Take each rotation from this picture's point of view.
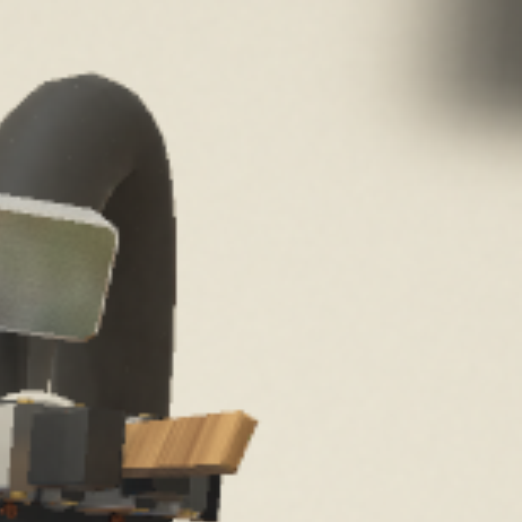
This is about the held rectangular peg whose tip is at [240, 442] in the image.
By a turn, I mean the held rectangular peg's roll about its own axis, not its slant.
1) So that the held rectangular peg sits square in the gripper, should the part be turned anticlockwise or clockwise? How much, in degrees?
anticlockwise, 20.0°

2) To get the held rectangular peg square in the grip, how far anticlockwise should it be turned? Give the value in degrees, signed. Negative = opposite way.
20.0

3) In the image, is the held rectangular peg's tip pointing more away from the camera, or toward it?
toward
